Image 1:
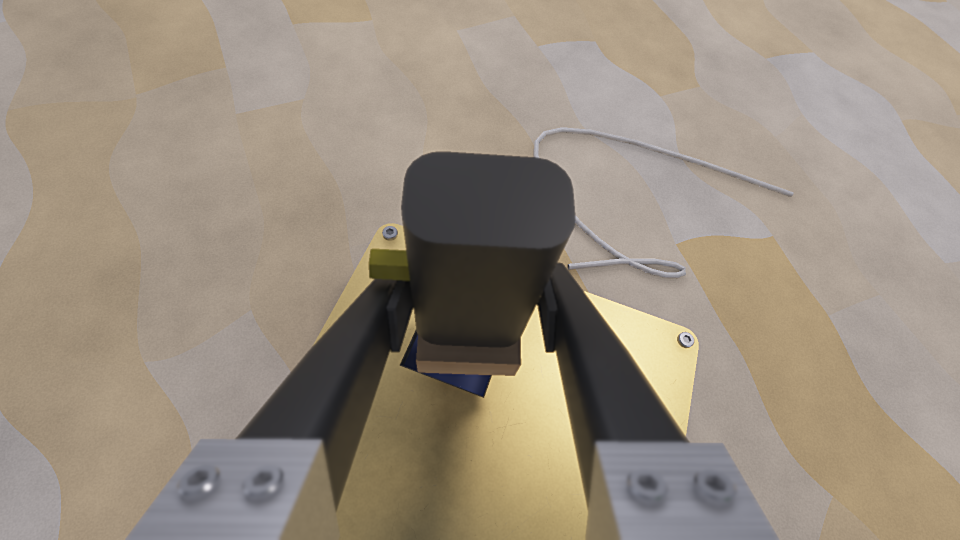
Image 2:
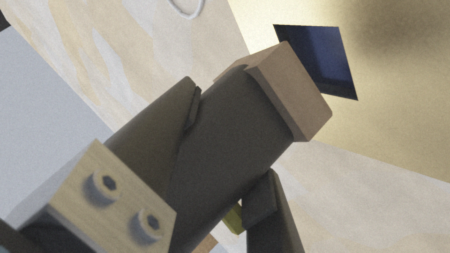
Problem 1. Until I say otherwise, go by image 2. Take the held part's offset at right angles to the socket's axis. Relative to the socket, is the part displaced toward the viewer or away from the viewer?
Toward the viewer

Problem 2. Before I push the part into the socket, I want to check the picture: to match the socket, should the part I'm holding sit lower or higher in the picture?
lower

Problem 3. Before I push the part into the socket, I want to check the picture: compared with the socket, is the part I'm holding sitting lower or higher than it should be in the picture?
higher

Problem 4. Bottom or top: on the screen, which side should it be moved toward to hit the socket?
bottom

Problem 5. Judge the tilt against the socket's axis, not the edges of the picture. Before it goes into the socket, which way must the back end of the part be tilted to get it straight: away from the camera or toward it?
The back end must be tilted 2° away from the camera.

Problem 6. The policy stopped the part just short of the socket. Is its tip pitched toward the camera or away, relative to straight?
Its tip is pitched away from the camera.

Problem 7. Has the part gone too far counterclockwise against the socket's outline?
Yes
